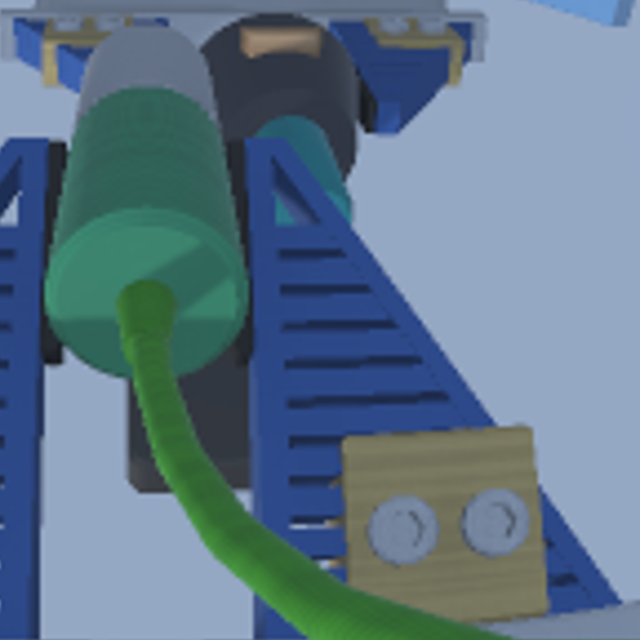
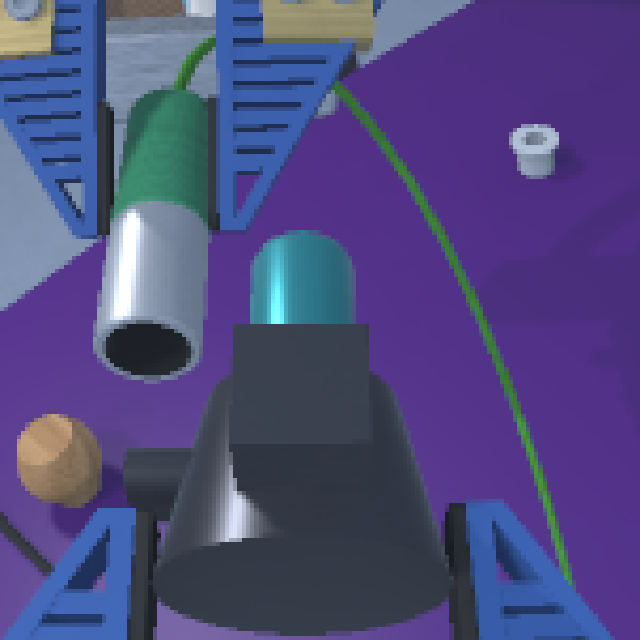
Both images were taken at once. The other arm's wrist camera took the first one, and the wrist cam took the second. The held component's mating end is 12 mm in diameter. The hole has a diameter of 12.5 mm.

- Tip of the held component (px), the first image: [312, 223]
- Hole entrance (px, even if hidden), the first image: [146, 84]
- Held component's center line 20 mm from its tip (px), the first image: [289, 155]
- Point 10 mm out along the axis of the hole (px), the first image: [146, 59]
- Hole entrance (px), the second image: [147, 350]
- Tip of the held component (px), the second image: [302, 259]
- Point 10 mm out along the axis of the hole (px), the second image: [142, 411]
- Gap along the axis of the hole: 2.0 mm
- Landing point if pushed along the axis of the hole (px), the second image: [302, 247]
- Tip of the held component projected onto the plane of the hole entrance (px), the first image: [314, 230]

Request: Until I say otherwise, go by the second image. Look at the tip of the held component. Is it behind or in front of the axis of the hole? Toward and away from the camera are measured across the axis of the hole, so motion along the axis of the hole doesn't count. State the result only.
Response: In front

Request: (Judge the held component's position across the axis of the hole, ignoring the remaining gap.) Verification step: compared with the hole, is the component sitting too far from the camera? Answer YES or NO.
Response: NO

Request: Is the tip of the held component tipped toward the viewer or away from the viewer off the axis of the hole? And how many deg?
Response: Toward, 3.8°

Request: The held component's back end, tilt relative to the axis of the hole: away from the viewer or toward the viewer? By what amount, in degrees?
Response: Away, 3.8°

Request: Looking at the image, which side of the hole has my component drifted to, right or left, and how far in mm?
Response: Right, 19.4 mm

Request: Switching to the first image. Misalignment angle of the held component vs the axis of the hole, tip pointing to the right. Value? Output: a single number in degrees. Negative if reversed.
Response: +0.3
